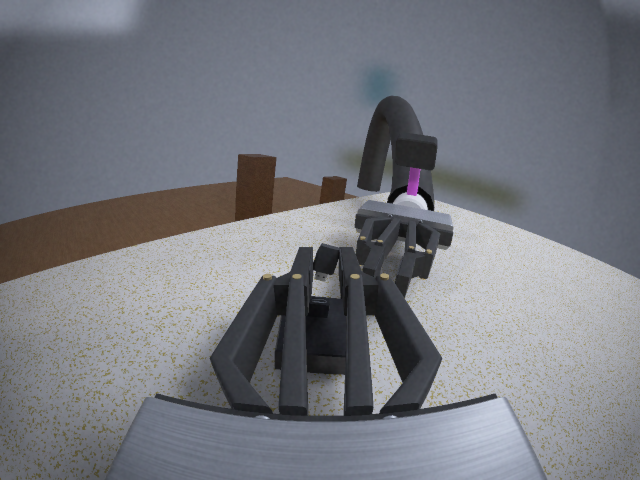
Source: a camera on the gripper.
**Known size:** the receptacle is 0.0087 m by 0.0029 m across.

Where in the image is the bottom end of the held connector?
(319, 279)
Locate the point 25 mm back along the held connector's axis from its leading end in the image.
(330, 247)
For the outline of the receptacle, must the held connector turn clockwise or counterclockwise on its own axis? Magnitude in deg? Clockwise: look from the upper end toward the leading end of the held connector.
Hard to tell from this view: probably between 22° clockwise and 11° counterclockwise. A closer look or another angle would help.
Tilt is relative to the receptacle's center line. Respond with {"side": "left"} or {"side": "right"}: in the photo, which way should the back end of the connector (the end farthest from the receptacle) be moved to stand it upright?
{"side": "left"}
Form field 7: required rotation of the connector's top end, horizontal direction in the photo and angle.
Left, 9°
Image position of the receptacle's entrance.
(319, 301)
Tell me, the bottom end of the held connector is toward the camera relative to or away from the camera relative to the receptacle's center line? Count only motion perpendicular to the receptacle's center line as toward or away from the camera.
Away
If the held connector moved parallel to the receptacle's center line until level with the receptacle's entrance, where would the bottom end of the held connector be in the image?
(318, 289)
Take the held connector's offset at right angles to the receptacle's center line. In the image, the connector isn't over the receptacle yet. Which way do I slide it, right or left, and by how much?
Right, 1.6 mm
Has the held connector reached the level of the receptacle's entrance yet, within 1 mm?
No
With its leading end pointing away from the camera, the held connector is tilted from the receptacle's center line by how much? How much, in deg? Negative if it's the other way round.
-2
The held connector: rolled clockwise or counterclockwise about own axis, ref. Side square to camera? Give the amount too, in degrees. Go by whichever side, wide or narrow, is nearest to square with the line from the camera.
Can't tell exactly from this view: somewhere between 16° clockwise and 16° counterclockwise. A closer look or another angle would help.
